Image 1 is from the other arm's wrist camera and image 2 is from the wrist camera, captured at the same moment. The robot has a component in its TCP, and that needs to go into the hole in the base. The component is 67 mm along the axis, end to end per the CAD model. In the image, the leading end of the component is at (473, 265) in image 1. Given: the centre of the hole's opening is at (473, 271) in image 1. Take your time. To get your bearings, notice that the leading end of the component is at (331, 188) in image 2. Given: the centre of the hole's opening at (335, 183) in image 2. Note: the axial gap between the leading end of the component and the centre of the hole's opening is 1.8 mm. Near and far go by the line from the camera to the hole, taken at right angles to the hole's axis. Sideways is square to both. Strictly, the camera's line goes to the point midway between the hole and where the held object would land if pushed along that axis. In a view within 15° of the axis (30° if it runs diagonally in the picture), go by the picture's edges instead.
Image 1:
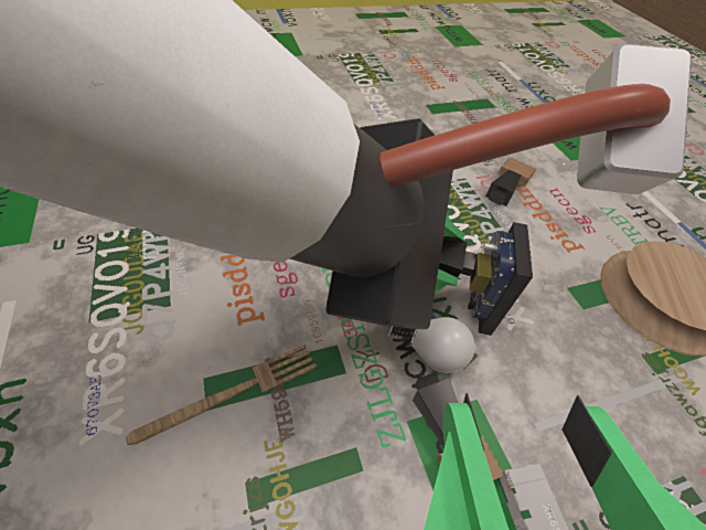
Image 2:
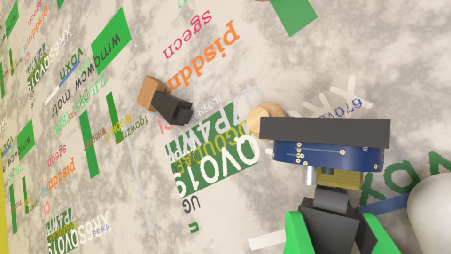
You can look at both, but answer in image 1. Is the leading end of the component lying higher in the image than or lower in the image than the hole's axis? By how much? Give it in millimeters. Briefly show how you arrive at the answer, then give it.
Tip at (473, 265), hole at (473, 271)
Gap along the axis ≈ 1.8 mm
Pushed straight in, it lands at (475, 265)
Its miss has a component of 5.9 px up in the image
Scale that way ≈ 1.46 px/mm
Offset = 5.9 / 1.46 = 4.0 mm
Final answer: 4.0 mm higher
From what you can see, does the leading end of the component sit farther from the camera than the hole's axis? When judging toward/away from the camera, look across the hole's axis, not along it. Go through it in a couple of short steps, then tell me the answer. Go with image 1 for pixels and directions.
Image 1: tip at (473, 265), hole at (473, 271)
Image 2: tip at (331, 188), hole at (335, 183)
Let g be the gap along the axis, d the offset away from image 1's camera, and s the offset downward in image 1
s ≈ -4.1 mm
In image 1 it looks 1.0 mm out along the axis: 0.98 g + 0.22 d = 1.0
In image 2 it looks -1.5 mm across the axis (right is positive): -0.55 d + 0.84 s = -1.5
Solving: g = 1.8 mm, d = -3.5 mm
Final answer: no
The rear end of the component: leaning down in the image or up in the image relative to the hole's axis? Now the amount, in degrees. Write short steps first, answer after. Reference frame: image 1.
Tip at (473, 265)
20 mm back along its center line: (444, 257)
If it were straight, that would be at (444, 259)
The difference has a component of 1.5 px up in the image
At about 1.46 px/mm, that's 1.5 / 1.46 = 1.0 mm
Its rear end leans asin(1.0 / 20) = 3° that way, so its tip points down in the image
Final answer: 3° up
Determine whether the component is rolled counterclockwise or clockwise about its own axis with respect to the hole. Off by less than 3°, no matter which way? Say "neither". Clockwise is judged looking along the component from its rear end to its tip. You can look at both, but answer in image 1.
clockwise
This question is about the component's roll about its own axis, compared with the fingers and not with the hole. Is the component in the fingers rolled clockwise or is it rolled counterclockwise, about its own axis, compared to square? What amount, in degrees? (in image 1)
24° counterclockwise
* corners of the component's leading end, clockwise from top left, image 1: (476, 254), (474, 269), (470, 275), (472, 261)
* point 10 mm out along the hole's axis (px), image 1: (459, 268)
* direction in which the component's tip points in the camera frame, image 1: [0.96, 0.26, -0.10]
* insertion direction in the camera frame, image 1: [0.98, 0.21, -0.07]
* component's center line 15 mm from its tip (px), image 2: (327, 222)
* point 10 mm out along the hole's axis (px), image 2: (334, 205)
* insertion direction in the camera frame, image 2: [0.07, -1.00, 0.03]
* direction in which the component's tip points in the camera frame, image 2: [0.13, -0.99, -0.01]
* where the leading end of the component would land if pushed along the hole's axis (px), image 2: (331, 184)
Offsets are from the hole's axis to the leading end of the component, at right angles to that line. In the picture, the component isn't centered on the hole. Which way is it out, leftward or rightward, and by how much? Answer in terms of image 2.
Leftward, 1.5 mm
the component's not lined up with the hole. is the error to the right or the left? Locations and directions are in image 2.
to the left
